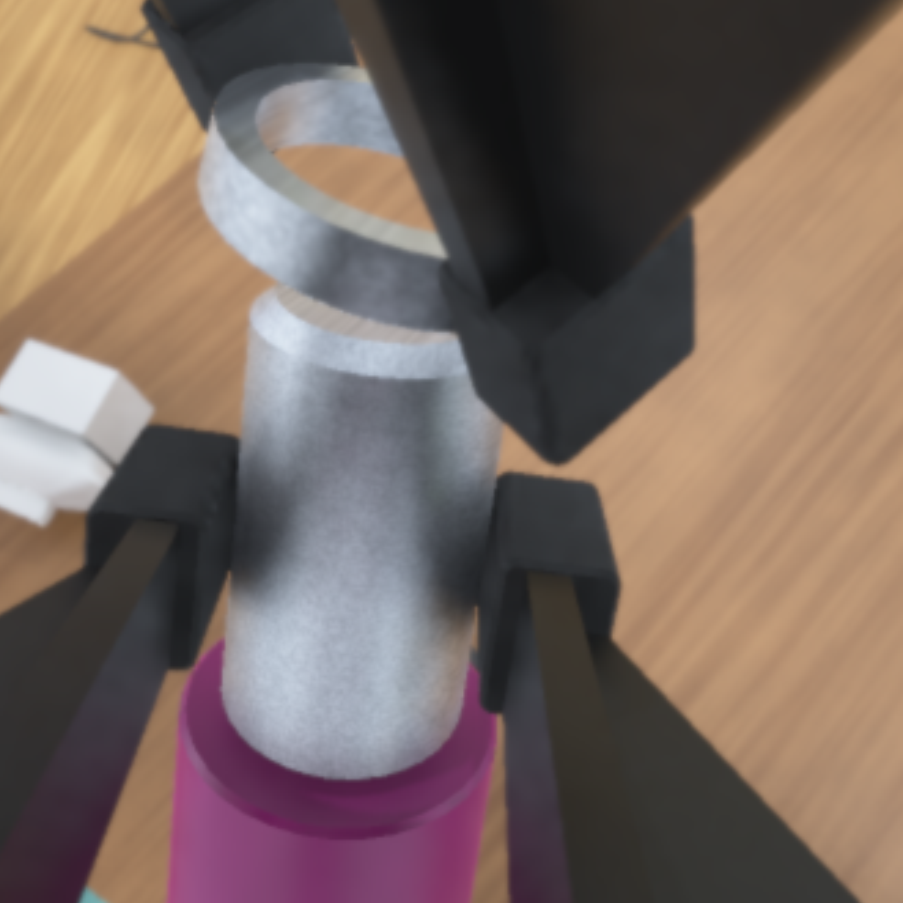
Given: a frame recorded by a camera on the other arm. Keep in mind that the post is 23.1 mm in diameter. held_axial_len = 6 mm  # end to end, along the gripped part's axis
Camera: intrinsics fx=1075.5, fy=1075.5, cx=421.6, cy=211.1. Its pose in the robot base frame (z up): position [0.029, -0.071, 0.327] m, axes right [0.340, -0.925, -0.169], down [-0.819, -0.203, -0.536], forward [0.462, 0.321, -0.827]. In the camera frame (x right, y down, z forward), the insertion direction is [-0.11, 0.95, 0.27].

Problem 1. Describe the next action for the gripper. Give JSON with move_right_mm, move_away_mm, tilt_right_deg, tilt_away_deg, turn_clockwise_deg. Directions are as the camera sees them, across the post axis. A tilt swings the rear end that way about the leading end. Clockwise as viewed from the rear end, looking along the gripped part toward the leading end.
{"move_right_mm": 0.7, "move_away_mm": 3.3, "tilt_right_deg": -10, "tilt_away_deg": 12, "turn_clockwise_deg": 0}
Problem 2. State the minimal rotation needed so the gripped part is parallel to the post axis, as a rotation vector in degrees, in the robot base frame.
[-10, 7, 10]
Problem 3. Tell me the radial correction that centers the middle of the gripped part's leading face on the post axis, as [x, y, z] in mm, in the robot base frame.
[2.4, 0.5, -2.3]
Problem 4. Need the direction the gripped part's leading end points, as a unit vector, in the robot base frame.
[-0.58, 0.24, -0.78]
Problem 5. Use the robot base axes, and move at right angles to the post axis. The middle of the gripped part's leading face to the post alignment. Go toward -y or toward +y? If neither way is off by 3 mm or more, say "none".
none
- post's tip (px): (386, 299)
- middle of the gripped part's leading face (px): (387, 218)
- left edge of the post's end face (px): (276, 286)
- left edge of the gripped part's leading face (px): (201, 166)
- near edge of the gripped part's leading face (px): (366, 321)
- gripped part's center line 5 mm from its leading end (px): (404, 165)
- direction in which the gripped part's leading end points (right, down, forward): [-0.29, 0.84, 0.45]
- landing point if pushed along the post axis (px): (376, 311)
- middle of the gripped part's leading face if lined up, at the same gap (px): (397, 208)
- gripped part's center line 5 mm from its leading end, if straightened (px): (393, 158)
